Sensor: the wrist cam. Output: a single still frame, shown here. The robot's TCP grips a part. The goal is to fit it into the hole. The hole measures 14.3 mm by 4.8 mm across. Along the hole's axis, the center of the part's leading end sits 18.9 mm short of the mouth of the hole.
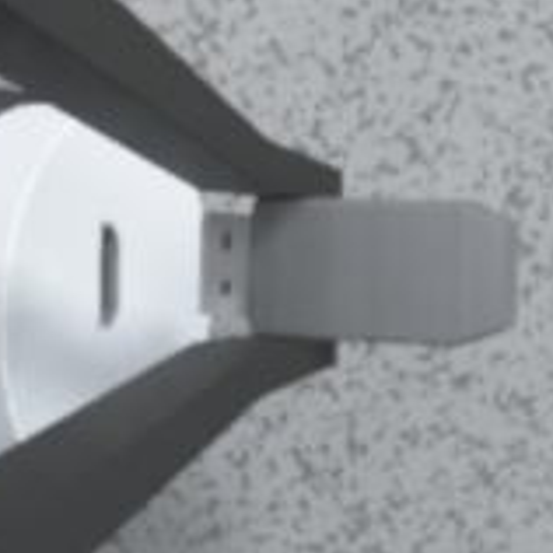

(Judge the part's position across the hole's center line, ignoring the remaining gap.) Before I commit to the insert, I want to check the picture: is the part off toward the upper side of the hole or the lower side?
It's off toward the upper side in the picture.
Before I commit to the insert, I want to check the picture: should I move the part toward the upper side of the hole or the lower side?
Move it toward the lower side in the picture.
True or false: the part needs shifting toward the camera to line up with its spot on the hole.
False
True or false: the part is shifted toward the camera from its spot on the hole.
True
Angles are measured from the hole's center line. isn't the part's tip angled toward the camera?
no
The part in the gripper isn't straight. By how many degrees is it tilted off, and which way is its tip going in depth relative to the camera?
2.1°, tip away from the camera
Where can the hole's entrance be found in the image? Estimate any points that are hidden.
(109, 275)
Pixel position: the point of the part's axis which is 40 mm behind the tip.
(490, 274)
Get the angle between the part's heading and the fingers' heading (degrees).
90.0°
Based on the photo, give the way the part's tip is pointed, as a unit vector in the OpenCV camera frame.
[-0.93, -0.04, 0.37]
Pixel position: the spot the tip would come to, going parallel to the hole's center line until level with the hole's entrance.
(85, 259)
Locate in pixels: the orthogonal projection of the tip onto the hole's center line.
(226, 279)
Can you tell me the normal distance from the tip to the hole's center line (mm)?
7 mm
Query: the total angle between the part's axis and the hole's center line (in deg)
2.1°
